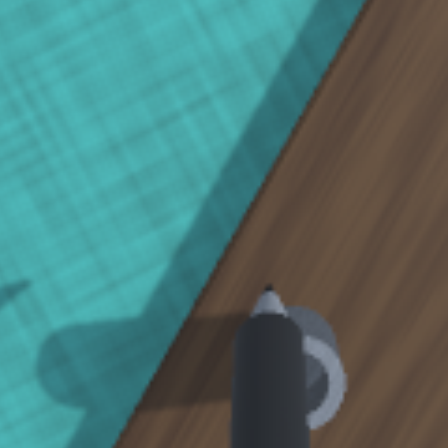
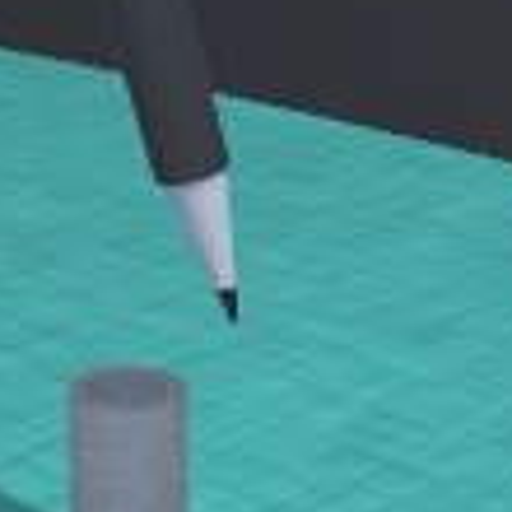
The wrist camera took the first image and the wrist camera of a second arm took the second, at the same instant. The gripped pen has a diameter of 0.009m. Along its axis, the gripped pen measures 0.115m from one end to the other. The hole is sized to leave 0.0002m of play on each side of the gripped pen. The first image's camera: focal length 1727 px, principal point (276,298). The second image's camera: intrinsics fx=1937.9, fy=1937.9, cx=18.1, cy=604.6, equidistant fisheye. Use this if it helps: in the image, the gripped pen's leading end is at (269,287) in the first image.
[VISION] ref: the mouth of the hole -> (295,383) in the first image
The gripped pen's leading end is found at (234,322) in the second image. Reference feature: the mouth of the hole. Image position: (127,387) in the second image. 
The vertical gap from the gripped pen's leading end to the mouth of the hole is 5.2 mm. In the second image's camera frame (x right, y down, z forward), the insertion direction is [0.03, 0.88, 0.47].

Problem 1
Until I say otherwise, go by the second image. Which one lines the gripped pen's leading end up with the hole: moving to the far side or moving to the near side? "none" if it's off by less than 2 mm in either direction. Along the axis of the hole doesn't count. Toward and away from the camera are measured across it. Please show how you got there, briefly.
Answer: Leading end at (234,322), hole at (127,387)
Gap along the axis ≈ 5.2 mm
Pushed straight in, it lands at (234,363)
Its miss has a component of 24.8 px to the far side
Scale that way ≈ 3.14 px/mm
Offset = 24.8 / 3.14 = 7.9 mm
Final answer: Near side
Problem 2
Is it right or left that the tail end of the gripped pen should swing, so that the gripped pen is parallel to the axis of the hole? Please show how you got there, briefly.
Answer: Leading end at (234,322)
30 mm back along its center line: (168,87)
If it were straight, that would be at (235,72)
The difference has a component of 67.4 px left
At about 8.95 px/mm, that's 67.4 / 8.95 = 7.5 mm
Its tail end leans asin(7.5 / 30) = 14° that way, so its leading end points right
Final answer: Right
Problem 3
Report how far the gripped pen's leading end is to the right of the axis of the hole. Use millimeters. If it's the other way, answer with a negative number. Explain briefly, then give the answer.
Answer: Leading end at (234,322), hole at (127,387)
Gap along the axis ≈ 5.2 mm
Pushed straight in, it lands at (234,363)
Its miss has a component of 106.8 px right
Scale that way ≈ 8.56 px/mm
Offset = 106.8 / 8.56 = 12.5 mm
Final answer: 12.5
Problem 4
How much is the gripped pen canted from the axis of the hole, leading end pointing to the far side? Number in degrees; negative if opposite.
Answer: 5
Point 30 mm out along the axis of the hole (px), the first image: (298,423)
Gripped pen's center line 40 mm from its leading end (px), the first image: (269,413)
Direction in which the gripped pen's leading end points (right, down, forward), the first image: [-0.01, -0.37, 0.93]
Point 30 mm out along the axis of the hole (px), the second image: (123,134)
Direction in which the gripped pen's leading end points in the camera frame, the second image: [0.29, 0.81, 0.51]
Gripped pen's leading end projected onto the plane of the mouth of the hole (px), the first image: (269,283)
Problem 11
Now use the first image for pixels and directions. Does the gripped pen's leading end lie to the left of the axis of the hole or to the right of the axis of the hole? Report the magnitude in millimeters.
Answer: Left, 3.8 mm
